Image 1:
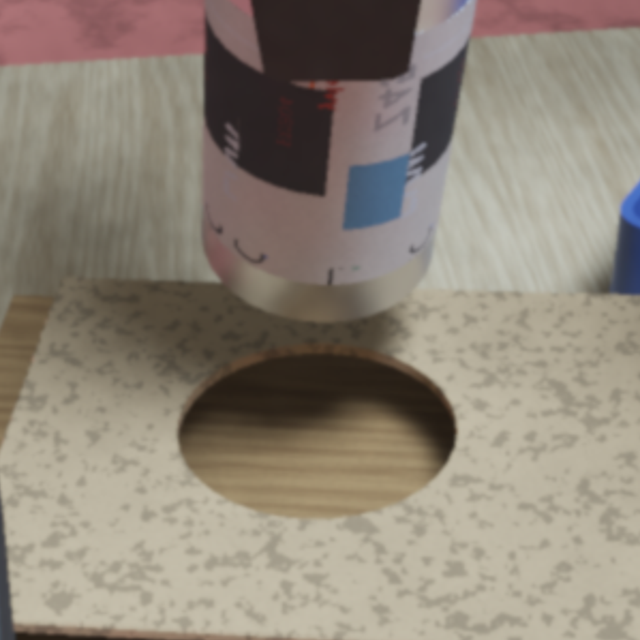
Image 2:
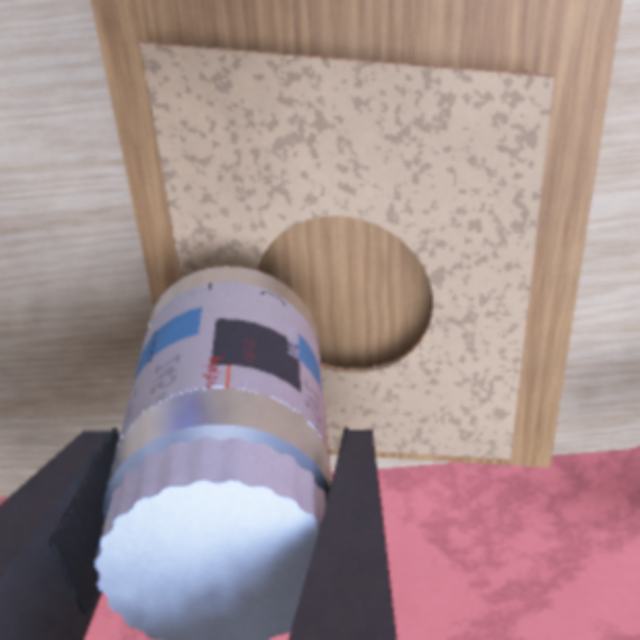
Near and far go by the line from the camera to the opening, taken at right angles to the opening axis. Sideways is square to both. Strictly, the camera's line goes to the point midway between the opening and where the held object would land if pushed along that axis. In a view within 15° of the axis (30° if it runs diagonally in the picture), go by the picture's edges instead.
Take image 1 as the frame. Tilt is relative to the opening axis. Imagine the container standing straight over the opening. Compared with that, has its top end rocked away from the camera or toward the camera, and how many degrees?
Toward the camera, 12 degrees.
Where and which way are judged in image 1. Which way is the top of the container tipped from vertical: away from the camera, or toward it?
toward
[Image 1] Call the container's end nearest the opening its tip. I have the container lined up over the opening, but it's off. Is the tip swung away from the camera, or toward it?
Away from the camera.
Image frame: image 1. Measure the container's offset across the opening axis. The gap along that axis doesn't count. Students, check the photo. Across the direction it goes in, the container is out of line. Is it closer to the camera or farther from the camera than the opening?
Farther
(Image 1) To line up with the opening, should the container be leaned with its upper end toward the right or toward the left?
Its upper end should be leaned toward the left.
